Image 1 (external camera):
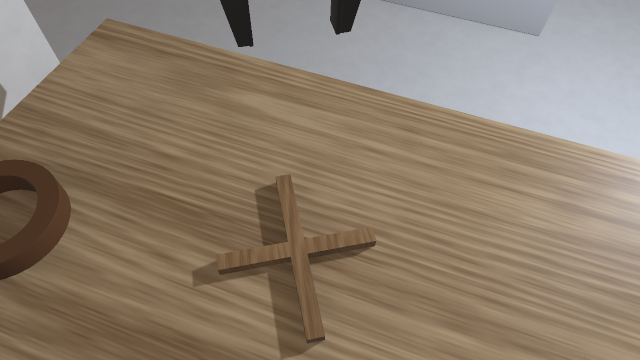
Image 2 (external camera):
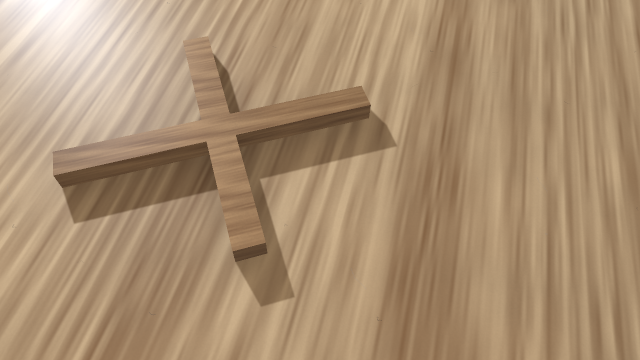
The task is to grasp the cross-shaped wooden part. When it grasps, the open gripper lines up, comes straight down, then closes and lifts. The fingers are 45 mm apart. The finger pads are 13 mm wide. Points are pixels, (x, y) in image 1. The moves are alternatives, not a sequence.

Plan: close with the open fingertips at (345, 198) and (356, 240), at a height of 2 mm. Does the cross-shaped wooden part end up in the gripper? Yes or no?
No

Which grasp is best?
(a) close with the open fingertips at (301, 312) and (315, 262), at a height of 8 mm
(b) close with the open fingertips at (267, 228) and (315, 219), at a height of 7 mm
(b)

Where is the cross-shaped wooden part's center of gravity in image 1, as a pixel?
(297, 250)
